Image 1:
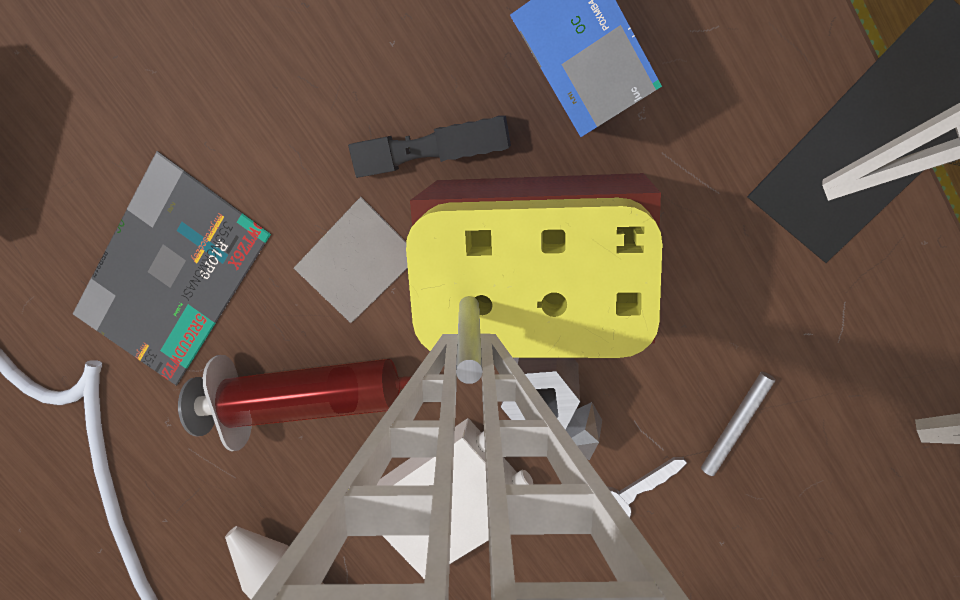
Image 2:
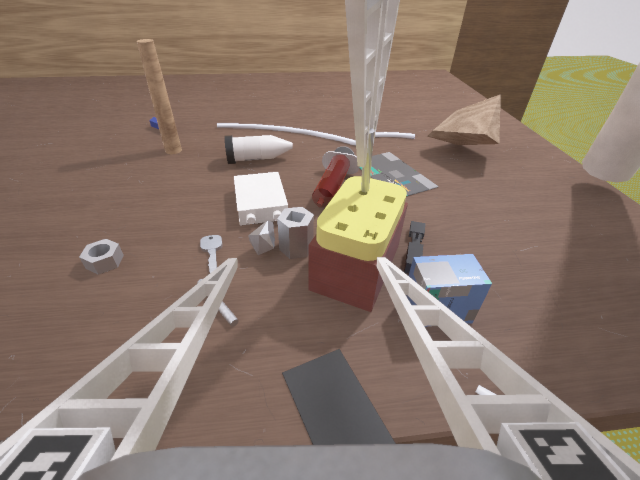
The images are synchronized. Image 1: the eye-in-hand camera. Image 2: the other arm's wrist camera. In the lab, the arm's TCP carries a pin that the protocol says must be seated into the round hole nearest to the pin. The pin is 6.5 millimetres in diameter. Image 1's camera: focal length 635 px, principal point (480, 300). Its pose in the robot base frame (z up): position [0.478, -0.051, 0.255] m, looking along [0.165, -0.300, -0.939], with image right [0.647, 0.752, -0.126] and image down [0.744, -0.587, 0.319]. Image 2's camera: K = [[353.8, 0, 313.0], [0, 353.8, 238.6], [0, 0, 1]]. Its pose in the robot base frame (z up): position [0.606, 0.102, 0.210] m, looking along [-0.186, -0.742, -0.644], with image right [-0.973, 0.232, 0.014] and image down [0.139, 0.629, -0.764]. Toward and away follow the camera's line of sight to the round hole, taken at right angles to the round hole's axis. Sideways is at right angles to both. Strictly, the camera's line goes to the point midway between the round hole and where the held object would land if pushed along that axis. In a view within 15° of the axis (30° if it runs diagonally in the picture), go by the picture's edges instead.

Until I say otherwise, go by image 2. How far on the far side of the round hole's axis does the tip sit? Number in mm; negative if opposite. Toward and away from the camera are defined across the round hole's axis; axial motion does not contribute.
3.9

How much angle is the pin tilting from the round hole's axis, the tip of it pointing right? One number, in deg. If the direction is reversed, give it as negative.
2

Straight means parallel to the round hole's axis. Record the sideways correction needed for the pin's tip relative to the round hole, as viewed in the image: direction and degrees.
Left, 2°

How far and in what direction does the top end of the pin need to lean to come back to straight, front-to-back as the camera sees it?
8° away from the camera

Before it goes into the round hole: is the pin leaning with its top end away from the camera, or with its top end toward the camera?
toward
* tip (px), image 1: (469, 305)
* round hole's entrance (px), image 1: (481, 305)
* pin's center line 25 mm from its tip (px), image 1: (469, 333)
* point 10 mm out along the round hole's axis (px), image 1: (477, 315)
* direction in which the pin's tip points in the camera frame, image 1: [-0.02, -0.31, 0.95]
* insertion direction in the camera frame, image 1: [0.13, -0.32, 0.94]
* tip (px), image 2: (364, 189)
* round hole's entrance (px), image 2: (363, 192)
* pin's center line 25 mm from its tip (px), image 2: (367, 162)
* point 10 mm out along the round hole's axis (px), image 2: (364, 181)
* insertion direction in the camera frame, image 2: [-0.01, 0.76, 0.64]
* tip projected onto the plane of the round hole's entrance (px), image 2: (364, 190)
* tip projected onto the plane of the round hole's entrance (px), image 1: (469, 305)
